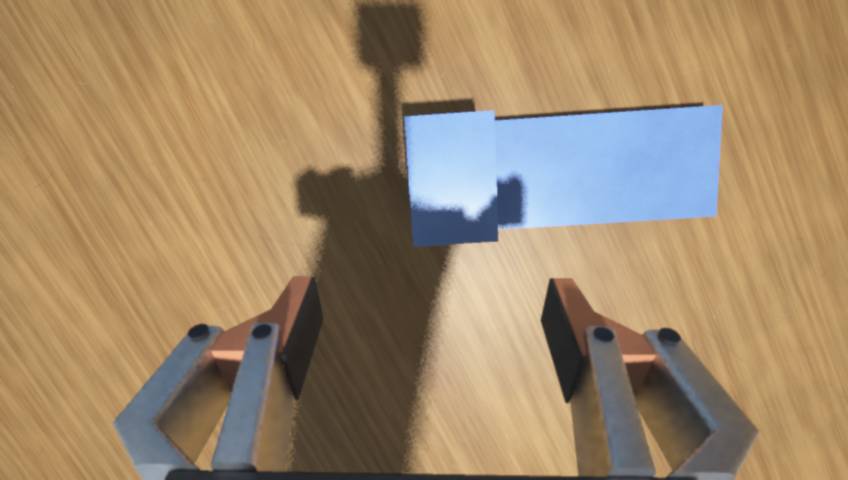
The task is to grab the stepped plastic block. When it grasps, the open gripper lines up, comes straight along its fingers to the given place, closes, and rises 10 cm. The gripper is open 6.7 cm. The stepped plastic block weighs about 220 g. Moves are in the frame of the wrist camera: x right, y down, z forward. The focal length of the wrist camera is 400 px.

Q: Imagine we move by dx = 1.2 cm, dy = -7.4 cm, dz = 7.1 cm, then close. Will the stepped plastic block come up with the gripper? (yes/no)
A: yes

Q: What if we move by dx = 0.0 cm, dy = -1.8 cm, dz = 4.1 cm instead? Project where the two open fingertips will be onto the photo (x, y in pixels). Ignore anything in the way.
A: (346, 238) and (513, 238)

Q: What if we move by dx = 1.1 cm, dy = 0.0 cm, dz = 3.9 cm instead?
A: (373, 283) and (542, 285)

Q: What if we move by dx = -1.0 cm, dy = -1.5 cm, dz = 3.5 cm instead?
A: (317, 245) and (491, 246)

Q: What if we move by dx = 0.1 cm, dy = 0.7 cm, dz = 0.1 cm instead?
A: (323, 322) and (546, 323)
